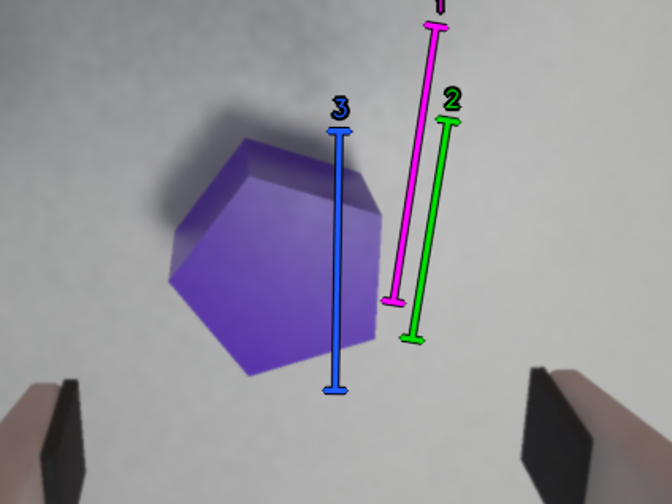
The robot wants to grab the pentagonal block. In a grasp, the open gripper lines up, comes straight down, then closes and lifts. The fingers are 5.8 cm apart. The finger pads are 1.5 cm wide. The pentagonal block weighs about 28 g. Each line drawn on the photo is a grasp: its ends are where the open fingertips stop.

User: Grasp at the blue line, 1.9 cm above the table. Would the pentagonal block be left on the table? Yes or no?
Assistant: No
